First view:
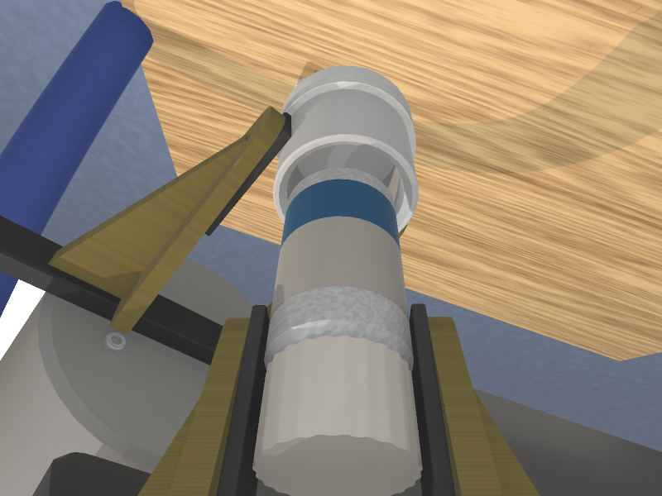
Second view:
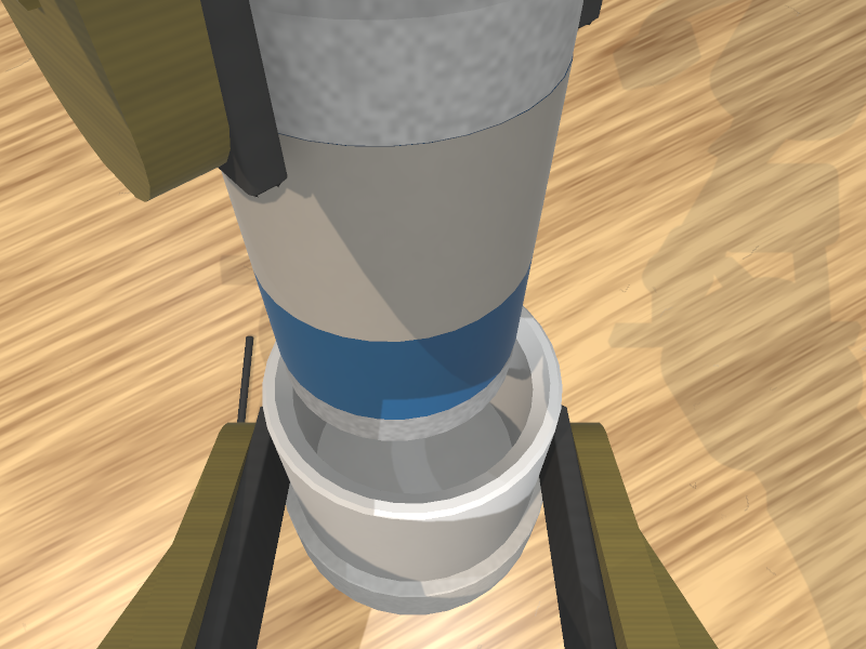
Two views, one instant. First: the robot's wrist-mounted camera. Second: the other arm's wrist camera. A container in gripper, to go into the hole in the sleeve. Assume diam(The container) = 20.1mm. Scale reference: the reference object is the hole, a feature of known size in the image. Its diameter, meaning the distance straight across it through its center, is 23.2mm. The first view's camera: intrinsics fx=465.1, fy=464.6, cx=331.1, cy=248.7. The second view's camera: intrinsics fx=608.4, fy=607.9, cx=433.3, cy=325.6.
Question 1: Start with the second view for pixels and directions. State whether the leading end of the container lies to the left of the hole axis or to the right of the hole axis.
Left

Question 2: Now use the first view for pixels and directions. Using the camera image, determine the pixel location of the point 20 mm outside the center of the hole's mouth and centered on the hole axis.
x=345, y=274

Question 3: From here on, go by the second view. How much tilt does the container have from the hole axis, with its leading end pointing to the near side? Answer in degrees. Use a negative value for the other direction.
0.1

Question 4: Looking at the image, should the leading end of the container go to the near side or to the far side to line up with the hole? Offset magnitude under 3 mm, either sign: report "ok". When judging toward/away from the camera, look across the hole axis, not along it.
ok

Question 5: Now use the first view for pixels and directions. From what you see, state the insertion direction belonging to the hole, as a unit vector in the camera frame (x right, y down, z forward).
[0.02, -0.69, 0.73]

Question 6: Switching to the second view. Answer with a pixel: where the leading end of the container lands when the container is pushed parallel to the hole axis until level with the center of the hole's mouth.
x=400, y=370

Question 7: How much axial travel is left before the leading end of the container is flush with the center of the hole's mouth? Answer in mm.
3.1 mm

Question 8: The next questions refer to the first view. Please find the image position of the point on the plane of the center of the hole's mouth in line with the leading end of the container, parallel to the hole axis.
x=341, y=196

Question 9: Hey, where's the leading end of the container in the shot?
x=340, y=206

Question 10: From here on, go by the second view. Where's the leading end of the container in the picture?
x=399, y=351

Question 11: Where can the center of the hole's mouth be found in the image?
x=413, y=371

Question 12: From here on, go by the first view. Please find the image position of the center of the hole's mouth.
x=345, y=200

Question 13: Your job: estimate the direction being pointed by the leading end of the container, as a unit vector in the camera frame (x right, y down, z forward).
[0.02, -0.68, 0.73]

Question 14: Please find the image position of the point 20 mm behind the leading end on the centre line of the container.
x=339, y=284

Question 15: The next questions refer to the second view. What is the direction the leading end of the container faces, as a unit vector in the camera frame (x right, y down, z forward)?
[-0.01, 0.61, 0.79]
